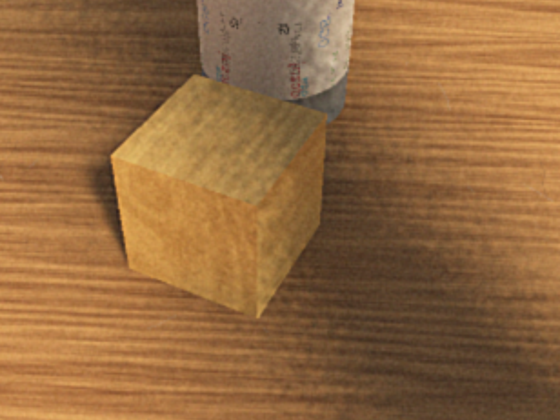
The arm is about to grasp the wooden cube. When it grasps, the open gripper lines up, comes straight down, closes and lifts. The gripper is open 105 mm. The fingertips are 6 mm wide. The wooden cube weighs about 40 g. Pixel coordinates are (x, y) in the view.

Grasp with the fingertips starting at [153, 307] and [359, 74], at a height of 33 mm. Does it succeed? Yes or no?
Yes
